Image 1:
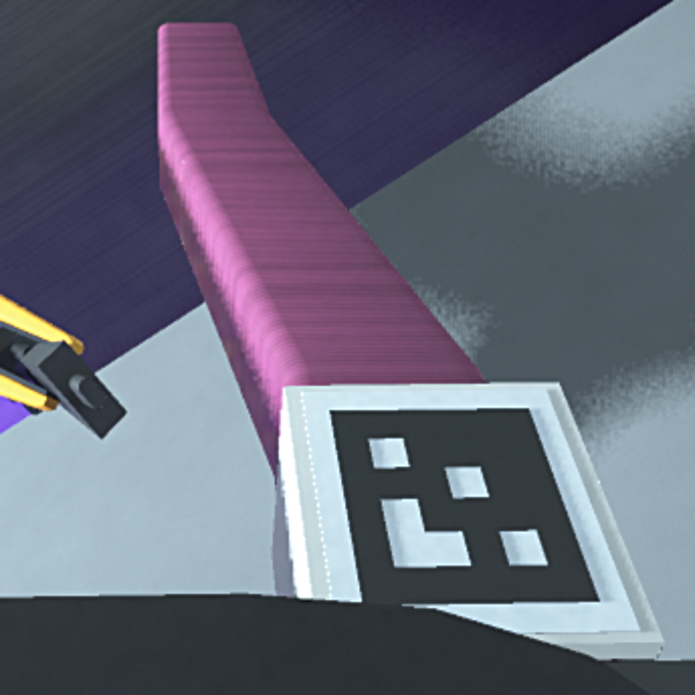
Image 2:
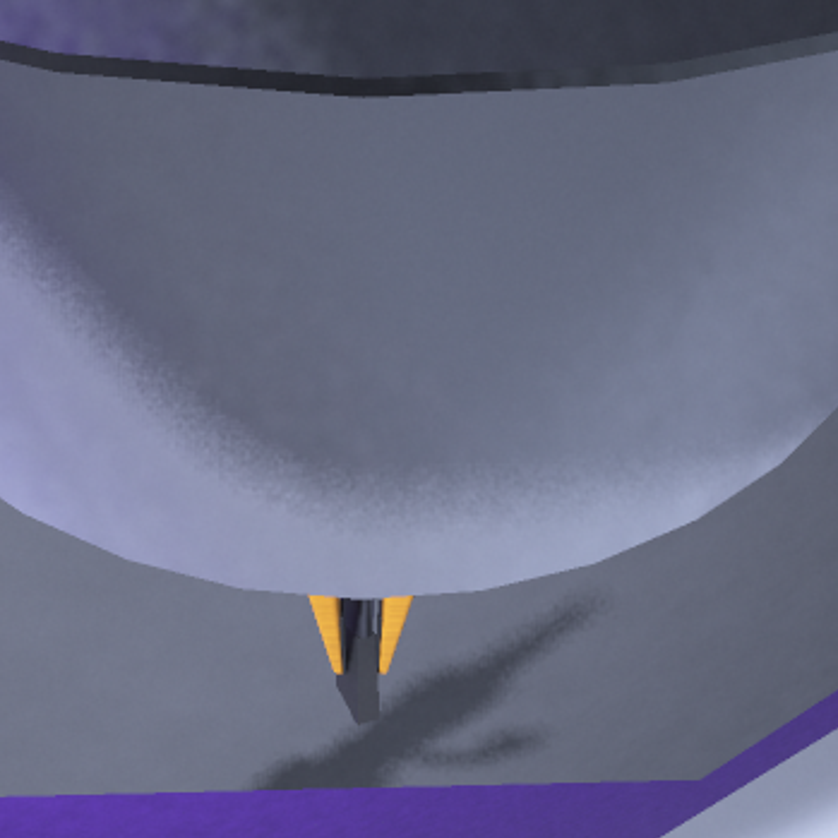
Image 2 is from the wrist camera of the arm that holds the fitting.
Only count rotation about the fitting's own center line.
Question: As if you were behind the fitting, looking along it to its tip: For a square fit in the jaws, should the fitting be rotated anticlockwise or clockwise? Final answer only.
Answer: clockwise

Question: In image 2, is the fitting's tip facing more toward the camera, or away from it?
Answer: away

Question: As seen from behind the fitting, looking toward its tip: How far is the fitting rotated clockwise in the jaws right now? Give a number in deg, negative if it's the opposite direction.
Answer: -21
